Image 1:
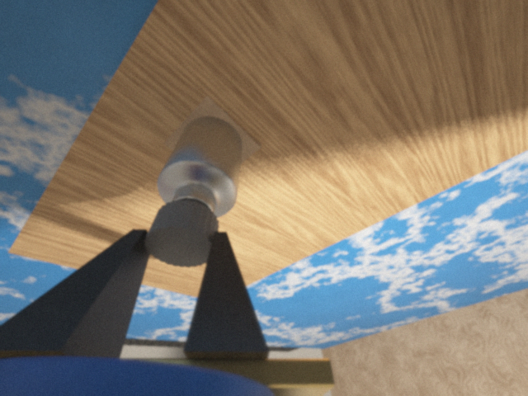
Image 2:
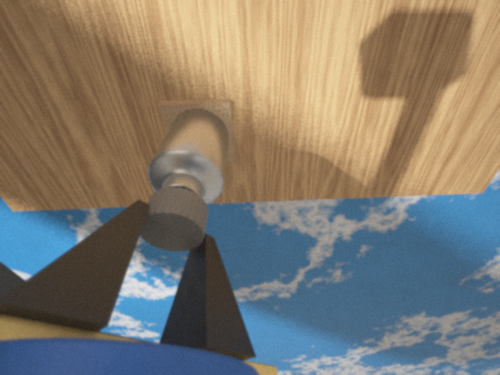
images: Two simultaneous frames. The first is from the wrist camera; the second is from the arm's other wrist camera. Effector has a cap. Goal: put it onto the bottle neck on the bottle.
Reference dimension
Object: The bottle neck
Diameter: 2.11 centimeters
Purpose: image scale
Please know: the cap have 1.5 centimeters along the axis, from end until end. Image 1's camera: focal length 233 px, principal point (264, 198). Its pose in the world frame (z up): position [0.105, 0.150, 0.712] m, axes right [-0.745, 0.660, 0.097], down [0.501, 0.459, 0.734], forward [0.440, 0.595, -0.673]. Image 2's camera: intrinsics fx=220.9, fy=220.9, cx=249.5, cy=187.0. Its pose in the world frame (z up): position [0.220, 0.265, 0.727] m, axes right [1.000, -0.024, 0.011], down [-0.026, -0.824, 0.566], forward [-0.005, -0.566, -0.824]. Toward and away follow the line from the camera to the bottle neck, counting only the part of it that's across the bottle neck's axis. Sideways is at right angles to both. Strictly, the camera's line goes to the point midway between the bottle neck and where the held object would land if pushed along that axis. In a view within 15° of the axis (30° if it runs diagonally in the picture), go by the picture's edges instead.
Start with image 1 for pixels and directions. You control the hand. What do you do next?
It's lined up and straight, so push it straight on.
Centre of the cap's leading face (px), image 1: (188, 222)
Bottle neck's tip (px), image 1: (191, 213)
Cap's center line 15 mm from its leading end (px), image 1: (180, 248)
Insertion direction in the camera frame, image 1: [-0.01, -0.67, 0.74]
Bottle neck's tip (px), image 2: (180, 200)
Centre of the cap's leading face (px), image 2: (179, 208)
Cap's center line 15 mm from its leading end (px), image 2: (171, 233)
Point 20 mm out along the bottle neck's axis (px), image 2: (170, 232)
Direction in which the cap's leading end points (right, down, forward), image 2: [-0.01, -0.67, 0.74]
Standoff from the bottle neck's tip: 0.005 m
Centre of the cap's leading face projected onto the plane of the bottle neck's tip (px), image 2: (181, 200)
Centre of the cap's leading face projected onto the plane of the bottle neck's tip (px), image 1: (191, 213)
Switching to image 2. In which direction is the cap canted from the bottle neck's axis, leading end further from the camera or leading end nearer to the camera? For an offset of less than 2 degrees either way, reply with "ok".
ok
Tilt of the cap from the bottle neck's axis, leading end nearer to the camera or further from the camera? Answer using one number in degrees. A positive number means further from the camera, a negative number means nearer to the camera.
0
